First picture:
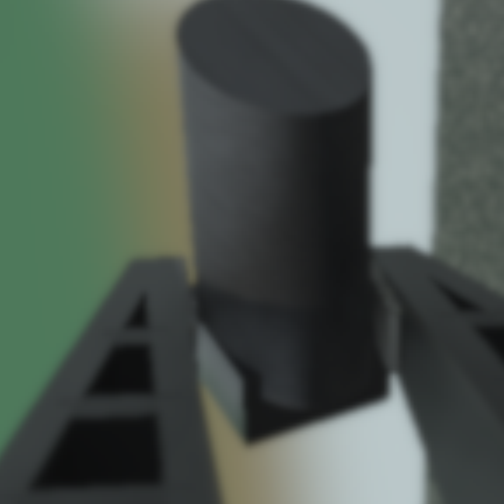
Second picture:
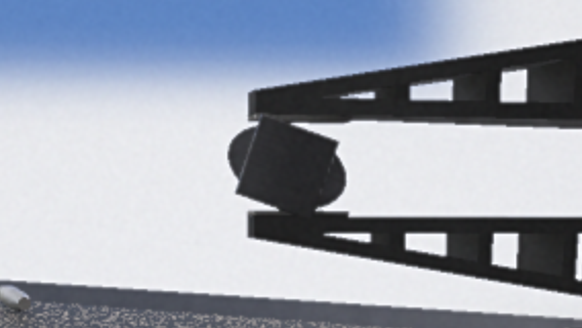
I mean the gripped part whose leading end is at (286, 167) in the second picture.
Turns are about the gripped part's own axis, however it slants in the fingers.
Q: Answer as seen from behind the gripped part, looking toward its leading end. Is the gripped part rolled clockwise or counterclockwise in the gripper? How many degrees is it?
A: 19.1° counterclockwise
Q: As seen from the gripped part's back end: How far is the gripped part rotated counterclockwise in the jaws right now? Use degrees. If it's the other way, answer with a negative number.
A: 19.1
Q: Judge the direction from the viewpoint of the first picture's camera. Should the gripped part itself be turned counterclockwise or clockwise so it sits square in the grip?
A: clockwise
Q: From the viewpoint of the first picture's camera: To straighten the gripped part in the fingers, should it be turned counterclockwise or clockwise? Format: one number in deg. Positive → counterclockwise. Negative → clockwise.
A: -19.1
